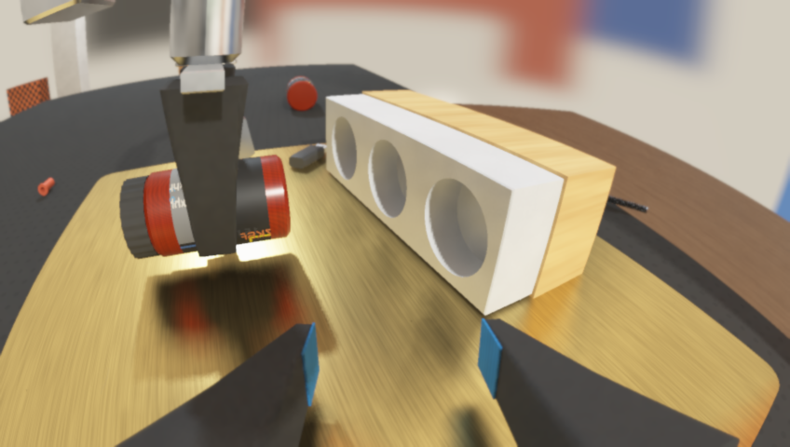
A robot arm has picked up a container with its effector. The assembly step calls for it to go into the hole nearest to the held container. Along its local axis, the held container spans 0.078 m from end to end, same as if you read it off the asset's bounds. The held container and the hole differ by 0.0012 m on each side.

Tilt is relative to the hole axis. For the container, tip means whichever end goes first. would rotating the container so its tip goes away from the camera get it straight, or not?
yes
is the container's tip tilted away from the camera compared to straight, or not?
no
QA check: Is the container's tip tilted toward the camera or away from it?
The tip is tilted 6° toward the camera.
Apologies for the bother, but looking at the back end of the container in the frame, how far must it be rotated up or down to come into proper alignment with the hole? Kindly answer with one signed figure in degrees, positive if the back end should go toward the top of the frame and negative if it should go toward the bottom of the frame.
-3°
